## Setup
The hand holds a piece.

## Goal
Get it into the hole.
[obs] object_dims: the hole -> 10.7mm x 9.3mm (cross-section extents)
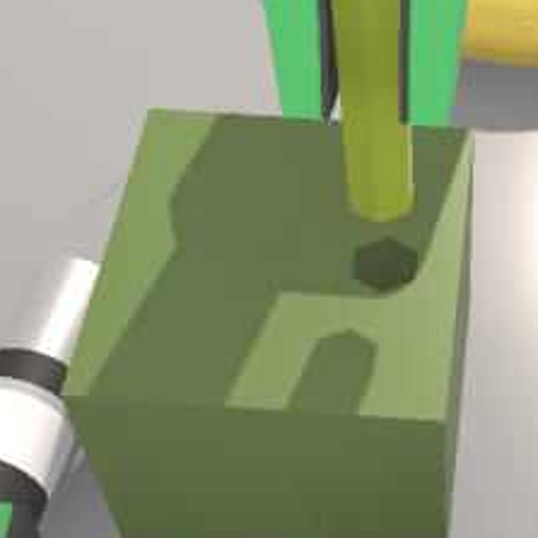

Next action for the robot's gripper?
It's lined up and straight, so slide it straight in.
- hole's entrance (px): x=384, y=264
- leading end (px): x=381, y=197
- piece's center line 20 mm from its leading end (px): x=375, y=82
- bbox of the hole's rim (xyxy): [350, 238, 418, 291]
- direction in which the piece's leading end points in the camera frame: [-0.02, 0.57, 0.82]

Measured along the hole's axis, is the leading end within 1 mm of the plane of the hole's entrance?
no
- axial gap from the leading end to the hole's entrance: 13.4 mm
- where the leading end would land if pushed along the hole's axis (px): x=385, y=263
